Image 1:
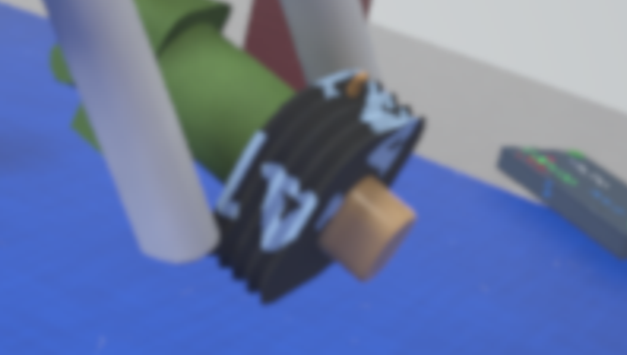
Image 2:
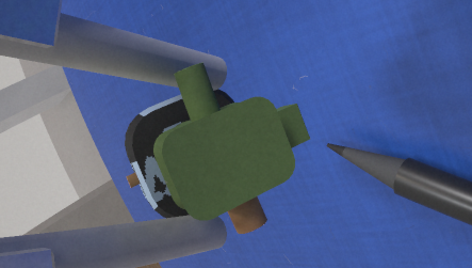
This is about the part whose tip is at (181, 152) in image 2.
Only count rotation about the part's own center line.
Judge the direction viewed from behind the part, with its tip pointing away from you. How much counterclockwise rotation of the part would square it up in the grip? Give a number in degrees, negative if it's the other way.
-24
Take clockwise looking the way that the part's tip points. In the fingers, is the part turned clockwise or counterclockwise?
Counterclockwise
